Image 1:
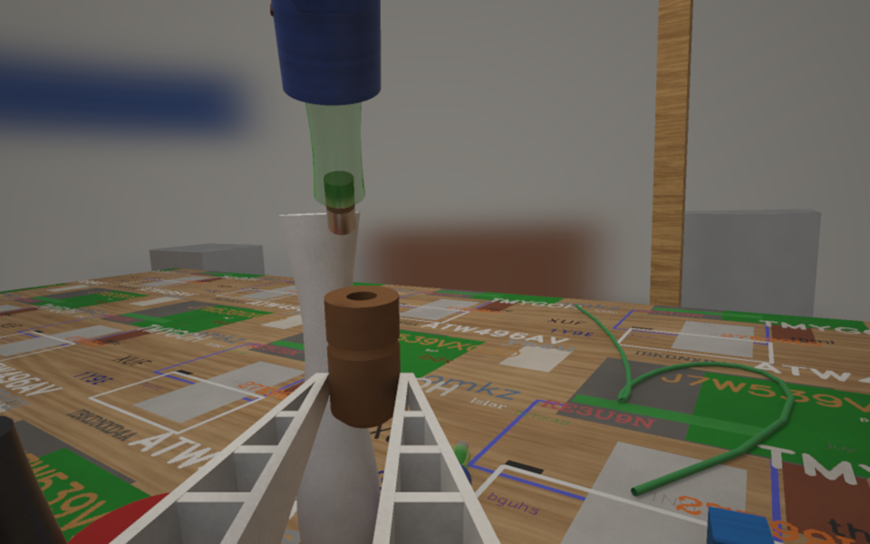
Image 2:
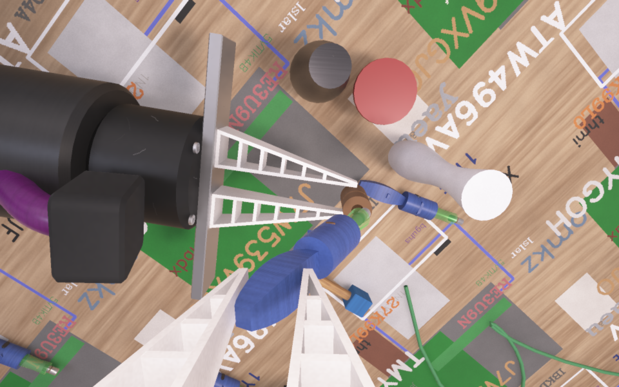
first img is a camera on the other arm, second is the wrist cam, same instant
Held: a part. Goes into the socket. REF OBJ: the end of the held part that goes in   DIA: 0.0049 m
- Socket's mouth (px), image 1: (361, 295)
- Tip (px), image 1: (342, 227)
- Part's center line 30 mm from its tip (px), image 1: (330, 48)
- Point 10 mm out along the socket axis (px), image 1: (359, 241)
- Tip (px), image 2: (365, 213)
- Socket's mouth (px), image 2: (357, 210)
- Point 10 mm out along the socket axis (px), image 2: (359, 217)
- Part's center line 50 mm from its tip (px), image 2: (310, 260)
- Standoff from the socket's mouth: 12.2 mm
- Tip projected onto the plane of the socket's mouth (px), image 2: (362, 204)
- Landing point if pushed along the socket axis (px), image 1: (345, 293)
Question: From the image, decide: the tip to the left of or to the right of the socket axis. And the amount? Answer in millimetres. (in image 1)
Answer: Left, 3.0 mm
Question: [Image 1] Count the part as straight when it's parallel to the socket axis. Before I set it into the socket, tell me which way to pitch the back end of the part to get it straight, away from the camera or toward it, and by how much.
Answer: Away from the camera by 26°
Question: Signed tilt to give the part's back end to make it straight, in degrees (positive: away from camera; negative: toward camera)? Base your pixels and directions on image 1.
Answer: +26°
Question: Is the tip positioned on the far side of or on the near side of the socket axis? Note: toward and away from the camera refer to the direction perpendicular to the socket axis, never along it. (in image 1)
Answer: Far side
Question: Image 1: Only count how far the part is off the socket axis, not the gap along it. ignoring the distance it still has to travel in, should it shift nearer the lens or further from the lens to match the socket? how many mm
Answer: nearer the lens, 2.0 mm
